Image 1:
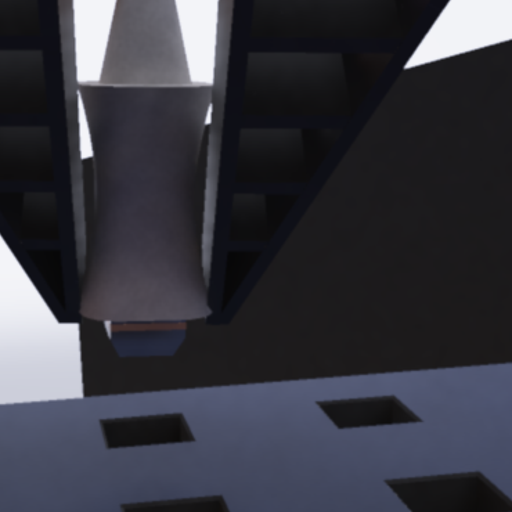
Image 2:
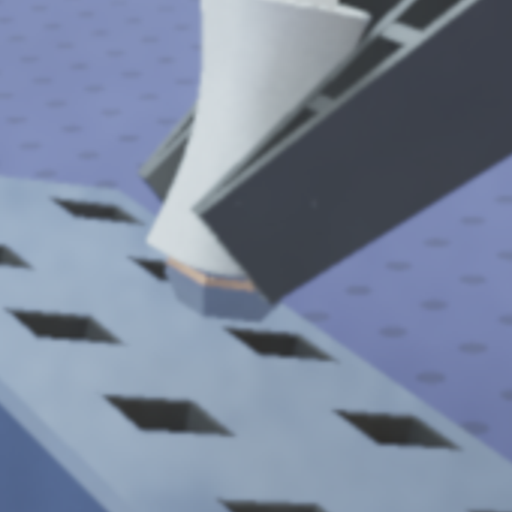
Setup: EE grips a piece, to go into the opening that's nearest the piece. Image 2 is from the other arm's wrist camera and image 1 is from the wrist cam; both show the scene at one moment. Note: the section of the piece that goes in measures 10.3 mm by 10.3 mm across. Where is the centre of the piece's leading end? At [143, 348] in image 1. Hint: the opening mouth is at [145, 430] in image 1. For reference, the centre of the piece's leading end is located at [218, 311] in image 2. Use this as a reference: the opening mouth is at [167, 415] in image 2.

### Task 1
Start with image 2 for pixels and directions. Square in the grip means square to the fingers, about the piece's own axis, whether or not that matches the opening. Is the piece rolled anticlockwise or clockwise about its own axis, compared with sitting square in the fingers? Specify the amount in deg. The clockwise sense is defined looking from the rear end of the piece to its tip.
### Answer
anticlockwise, 7°
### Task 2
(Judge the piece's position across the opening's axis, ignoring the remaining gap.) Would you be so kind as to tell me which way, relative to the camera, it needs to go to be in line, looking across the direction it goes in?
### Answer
Toward the camera
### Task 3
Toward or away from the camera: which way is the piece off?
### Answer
Away from the camera
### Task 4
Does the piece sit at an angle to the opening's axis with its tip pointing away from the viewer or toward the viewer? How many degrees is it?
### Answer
toward, 3°
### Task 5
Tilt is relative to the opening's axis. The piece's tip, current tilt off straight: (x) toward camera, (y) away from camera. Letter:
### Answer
x
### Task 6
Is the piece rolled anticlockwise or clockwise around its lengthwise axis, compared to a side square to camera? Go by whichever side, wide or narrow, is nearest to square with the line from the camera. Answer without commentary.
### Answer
anticlockwise
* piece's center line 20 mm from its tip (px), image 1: [144, 207]
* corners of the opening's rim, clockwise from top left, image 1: [102, 420], [179, 413], [192, 440], [109, 447]
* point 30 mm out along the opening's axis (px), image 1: [136, 226]
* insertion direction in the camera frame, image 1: [0.04, 0.99, 0.15]
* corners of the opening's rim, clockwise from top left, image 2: [103, 395], [191, 401], [232, 435], [142, 430]
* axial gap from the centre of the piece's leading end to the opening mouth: 13 mm
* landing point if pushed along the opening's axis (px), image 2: [195, 417]
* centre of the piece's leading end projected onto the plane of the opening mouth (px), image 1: [147, 438]
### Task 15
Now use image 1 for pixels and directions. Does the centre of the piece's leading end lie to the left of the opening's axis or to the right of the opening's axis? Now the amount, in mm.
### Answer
0 mm
